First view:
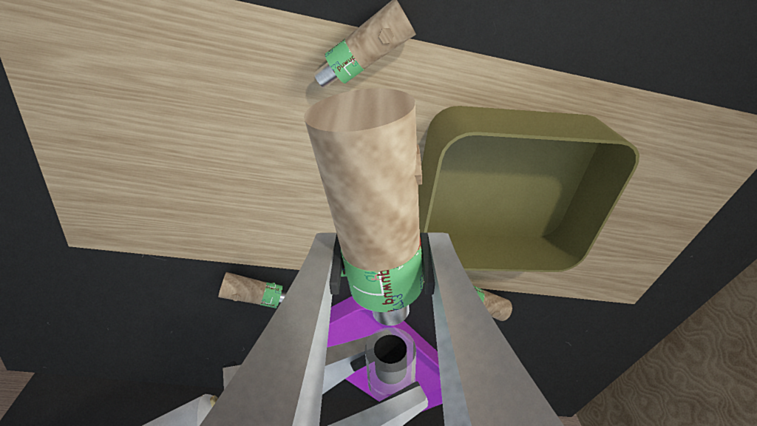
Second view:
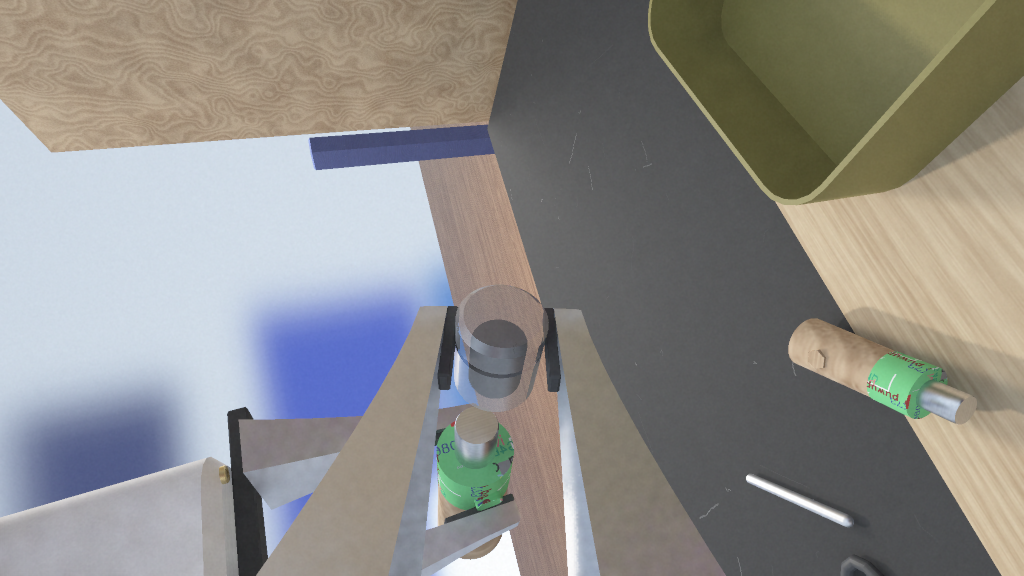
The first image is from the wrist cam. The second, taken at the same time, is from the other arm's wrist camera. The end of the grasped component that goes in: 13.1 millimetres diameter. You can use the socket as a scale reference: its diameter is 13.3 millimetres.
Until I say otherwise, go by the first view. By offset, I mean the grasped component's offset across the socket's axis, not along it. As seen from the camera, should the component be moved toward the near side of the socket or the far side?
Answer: far
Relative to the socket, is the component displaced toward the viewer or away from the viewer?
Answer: Toward the viewer
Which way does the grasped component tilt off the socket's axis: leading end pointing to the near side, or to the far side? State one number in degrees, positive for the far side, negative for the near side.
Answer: 1
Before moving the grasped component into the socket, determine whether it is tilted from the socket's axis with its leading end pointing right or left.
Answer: Right
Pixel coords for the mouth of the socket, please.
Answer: (390, 348)
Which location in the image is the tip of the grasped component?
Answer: (391, 310)
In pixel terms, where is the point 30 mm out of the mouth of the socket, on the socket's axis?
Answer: (389, 297)
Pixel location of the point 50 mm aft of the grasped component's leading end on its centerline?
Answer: (372, 192)
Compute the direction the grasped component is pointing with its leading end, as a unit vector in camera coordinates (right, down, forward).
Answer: [0.12, 0.80, 0.59]
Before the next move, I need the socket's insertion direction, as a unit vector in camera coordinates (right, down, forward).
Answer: [0.03, 0.81, 0.59]
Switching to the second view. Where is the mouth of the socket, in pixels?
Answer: (494, 375)
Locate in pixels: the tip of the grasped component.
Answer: (476, 424)
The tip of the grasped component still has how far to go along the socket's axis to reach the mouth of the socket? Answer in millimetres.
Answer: 27 mm
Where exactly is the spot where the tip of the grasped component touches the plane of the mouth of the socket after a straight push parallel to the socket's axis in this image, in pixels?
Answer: (482, 376)
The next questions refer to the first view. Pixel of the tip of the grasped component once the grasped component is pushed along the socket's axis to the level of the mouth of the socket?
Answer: (392, 355)
